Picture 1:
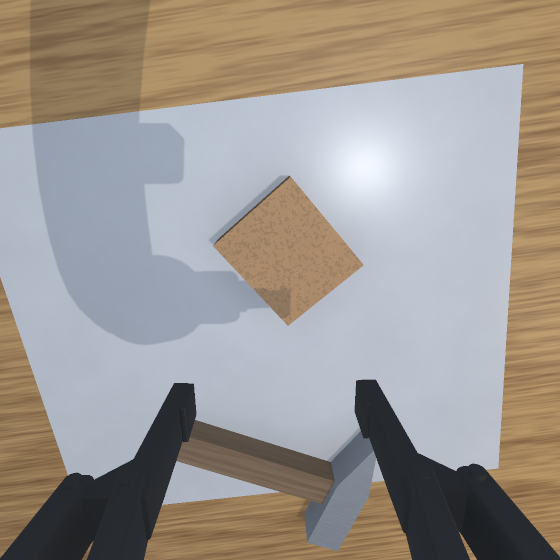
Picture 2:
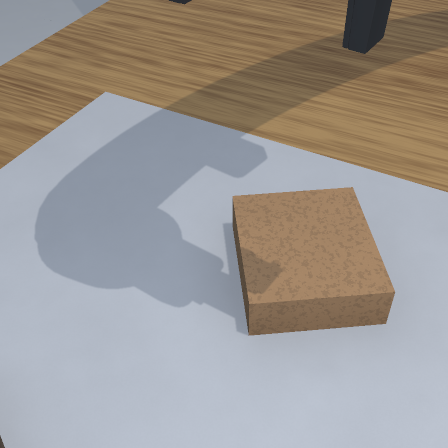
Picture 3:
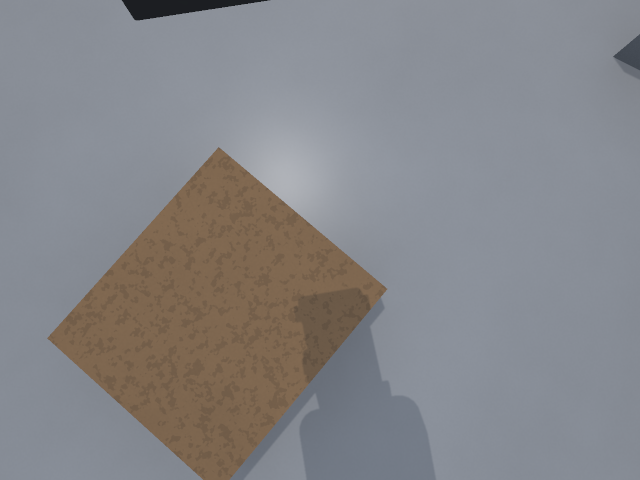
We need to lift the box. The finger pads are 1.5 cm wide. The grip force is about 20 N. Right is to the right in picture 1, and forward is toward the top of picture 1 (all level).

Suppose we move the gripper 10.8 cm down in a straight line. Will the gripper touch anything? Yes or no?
No
